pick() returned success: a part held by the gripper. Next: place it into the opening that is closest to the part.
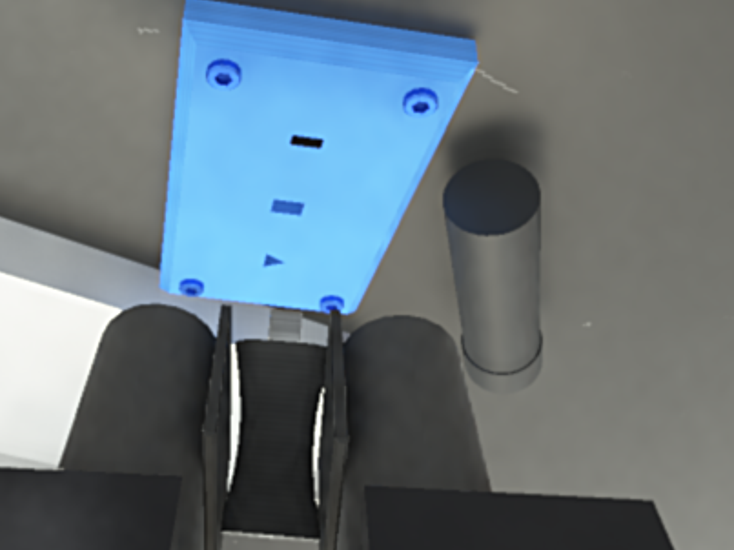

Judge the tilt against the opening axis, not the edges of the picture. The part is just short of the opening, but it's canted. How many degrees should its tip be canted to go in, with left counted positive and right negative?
+2°

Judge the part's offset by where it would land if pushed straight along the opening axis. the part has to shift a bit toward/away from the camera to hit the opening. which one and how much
toward, 1 mm

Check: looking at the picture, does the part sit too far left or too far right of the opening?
Too far left

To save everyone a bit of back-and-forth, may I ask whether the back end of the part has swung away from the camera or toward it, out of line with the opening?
Away

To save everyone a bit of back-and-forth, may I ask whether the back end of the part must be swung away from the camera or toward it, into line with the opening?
Toward
